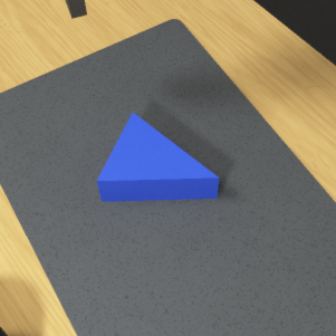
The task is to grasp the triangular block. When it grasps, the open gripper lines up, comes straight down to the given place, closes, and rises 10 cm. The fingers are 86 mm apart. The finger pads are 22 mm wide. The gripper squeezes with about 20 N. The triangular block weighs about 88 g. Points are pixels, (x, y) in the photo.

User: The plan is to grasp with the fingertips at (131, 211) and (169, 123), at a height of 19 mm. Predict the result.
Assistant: It's held firmly, and lifts cleanly.
